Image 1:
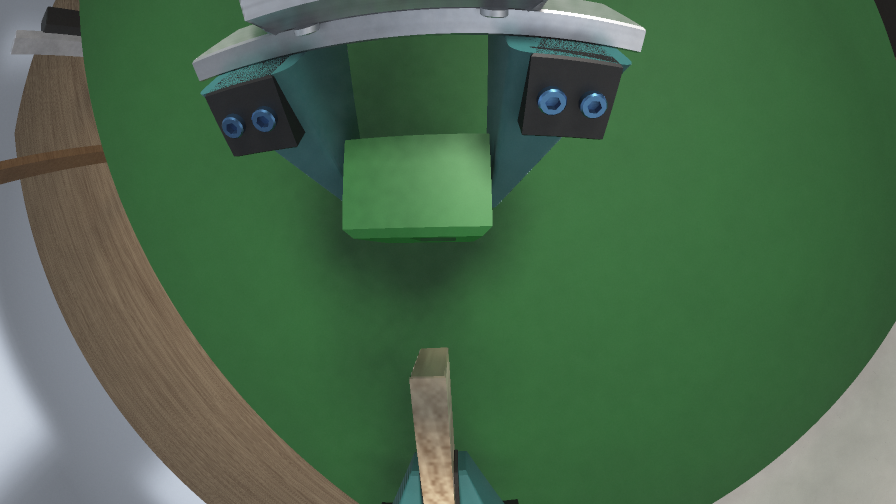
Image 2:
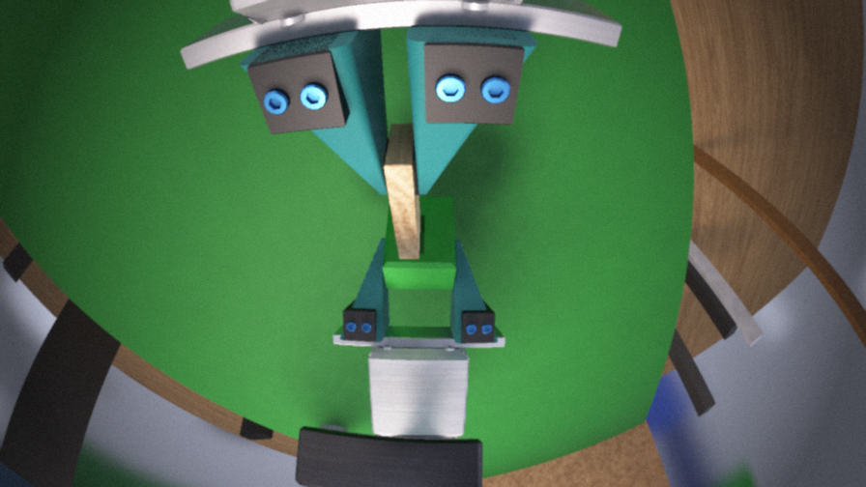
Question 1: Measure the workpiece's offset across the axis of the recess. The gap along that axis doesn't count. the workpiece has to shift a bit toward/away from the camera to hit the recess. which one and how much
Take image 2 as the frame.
away, 22.9 mm

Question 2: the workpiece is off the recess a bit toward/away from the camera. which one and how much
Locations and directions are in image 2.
toward, 22.9 mm

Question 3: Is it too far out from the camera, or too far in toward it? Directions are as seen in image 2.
Too far in toward the camera, 22.9 mm.

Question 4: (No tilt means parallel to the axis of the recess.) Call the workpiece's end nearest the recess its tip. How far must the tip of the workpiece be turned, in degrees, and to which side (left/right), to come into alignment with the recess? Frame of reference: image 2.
2 degrees, left

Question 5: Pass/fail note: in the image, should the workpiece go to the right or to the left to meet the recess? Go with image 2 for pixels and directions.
To the right

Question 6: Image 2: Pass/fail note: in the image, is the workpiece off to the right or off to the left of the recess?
Off to the left
